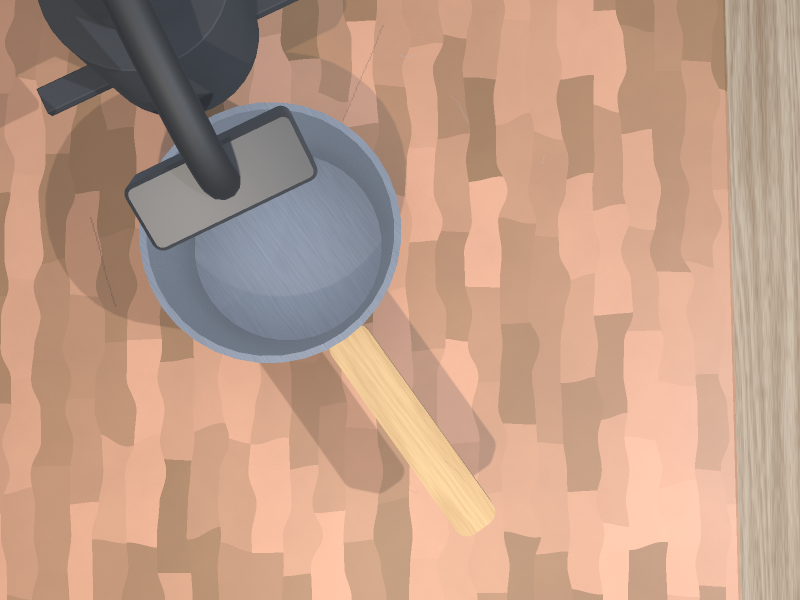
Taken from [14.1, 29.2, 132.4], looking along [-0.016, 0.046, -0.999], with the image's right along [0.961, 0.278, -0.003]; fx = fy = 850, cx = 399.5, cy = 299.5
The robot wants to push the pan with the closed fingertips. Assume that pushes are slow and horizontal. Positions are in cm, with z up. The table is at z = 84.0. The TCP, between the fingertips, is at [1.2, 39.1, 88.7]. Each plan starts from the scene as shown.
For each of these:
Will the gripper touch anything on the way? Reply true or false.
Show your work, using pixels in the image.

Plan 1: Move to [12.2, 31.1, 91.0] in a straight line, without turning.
Path of the gripper's tip: [216, 89] to [375, 293]
Height above the table: 4.7 cm to 7.0 cm
After 1.5 cm, a finger hits the pan at [230, 109].
Answer: true

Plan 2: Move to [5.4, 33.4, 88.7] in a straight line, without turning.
Path of the gripper's tip: [216, 89] to [262, 216]
Height above the table: 4.7 cm to 4.7 cm
After 1.5 cm, a finger hits the pan at [232, 109].
Answer: true
